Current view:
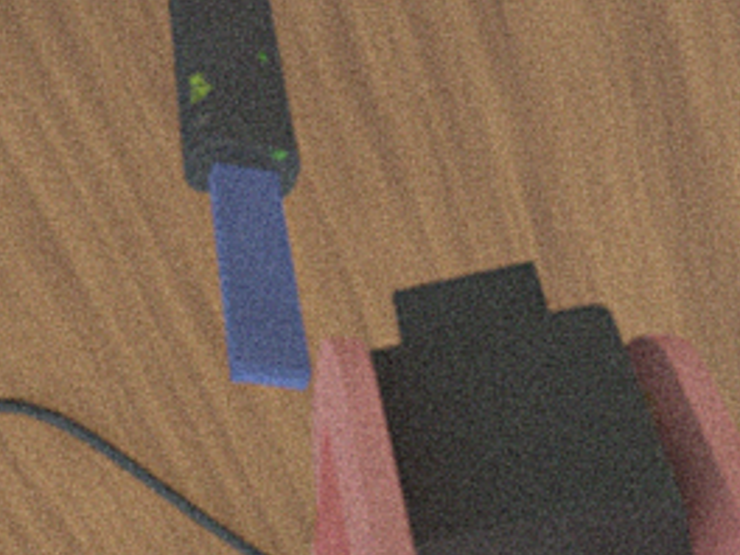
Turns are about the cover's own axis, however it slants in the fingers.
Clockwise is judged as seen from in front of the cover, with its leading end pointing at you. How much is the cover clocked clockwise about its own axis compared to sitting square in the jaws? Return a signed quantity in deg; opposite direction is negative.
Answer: 18
